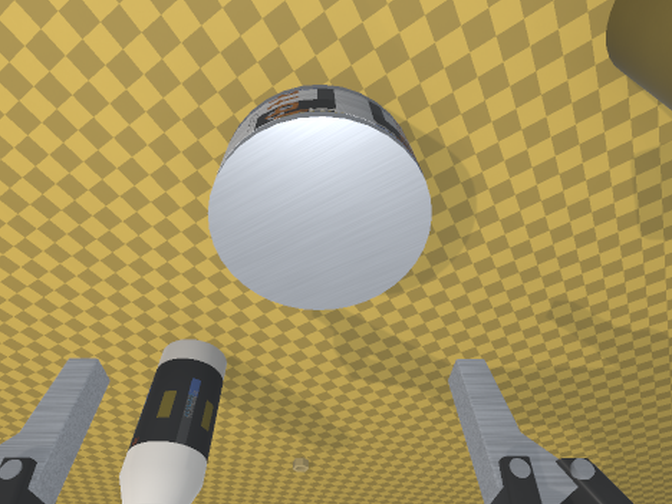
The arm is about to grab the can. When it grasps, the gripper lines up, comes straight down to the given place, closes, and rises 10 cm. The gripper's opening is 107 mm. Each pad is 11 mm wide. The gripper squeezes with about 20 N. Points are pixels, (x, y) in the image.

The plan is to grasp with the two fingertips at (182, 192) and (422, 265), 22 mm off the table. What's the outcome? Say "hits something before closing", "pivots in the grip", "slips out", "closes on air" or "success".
success
